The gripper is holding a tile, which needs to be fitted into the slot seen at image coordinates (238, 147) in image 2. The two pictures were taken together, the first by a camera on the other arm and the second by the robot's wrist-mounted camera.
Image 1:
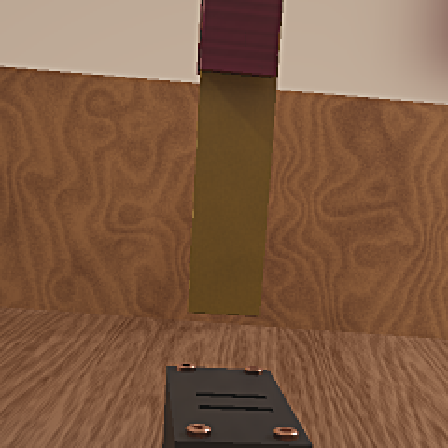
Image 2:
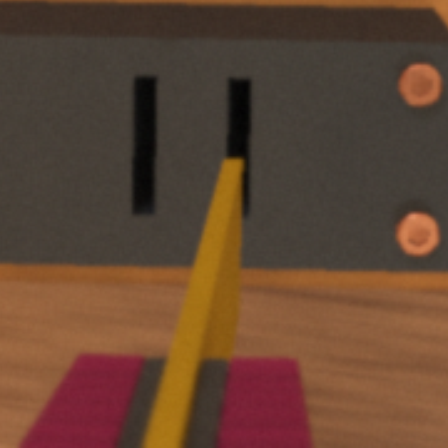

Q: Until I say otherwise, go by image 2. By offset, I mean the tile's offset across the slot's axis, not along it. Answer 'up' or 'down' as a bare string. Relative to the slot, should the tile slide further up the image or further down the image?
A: up

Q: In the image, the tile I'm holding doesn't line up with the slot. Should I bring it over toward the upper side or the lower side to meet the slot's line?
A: upper
